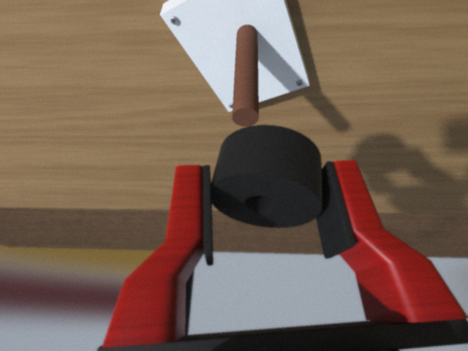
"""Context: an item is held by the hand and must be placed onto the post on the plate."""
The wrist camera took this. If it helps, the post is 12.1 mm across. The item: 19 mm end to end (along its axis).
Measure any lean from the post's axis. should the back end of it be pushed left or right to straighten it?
right
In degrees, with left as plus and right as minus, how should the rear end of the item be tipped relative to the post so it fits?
-7.7°
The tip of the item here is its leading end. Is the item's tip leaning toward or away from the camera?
It's leaning away from the camera.
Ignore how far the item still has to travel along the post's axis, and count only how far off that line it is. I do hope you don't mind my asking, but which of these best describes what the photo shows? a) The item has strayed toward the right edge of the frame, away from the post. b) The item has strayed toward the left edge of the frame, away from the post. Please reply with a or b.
a
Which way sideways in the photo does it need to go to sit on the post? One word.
left
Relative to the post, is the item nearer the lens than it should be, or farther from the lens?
Nearer
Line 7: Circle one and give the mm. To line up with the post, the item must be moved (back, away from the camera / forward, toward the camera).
Back, away from the camera, 5 mm
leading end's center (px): (268, 160)
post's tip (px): (245, 117)
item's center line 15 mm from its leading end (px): (264, 194)
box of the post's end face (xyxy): [232, 108, 258, 126]
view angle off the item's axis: 53.0°
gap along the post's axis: 26 mm
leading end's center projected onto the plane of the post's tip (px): (267, 108)
